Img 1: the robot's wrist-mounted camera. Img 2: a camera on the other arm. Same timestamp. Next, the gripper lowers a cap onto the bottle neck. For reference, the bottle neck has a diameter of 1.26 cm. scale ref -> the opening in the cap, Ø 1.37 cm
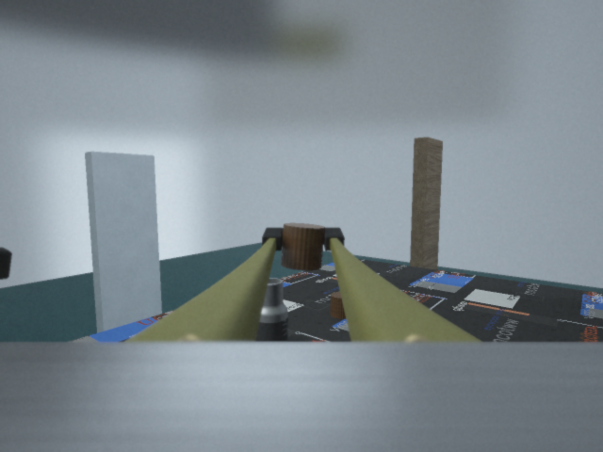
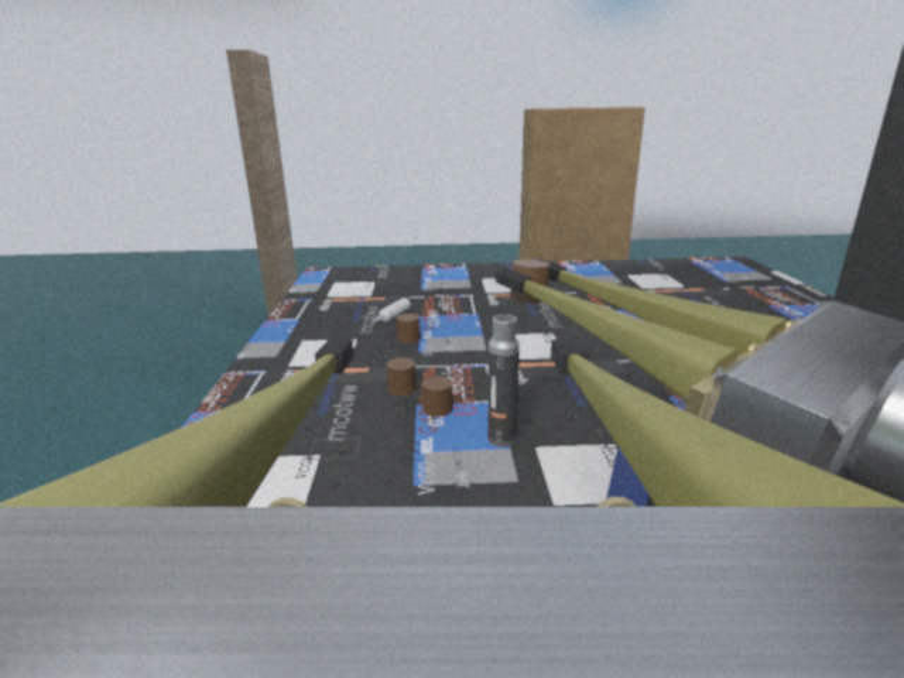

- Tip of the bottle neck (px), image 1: (270, 281)
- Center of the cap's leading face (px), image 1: (301, 265)
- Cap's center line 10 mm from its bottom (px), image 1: (302, 245)
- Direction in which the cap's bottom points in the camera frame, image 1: [-0.08, 0.99, 0.11]
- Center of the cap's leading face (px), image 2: (527, 298)
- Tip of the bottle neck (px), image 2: (504, 318)
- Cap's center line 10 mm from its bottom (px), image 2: (529, 280)
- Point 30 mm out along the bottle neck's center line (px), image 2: (506, 263)
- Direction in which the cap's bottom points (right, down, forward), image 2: [-0.04, 0.94, 0.34]
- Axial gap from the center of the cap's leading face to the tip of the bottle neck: 0.8 cm
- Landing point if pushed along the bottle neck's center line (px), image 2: (527, 313)
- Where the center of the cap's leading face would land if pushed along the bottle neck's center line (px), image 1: (301, 282)

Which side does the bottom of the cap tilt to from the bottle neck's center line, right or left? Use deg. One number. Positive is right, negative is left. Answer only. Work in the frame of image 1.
-4

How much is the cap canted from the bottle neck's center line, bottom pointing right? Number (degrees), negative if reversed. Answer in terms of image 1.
-4

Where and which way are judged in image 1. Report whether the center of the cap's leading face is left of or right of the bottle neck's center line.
Right

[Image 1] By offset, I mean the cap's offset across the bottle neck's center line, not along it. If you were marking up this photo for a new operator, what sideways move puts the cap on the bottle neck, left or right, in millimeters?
Left, 15 mm

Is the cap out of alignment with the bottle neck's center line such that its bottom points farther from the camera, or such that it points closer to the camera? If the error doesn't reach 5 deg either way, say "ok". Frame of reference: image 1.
ok

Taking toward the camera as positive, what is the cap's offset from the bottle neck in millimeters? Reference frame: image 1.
3 mm
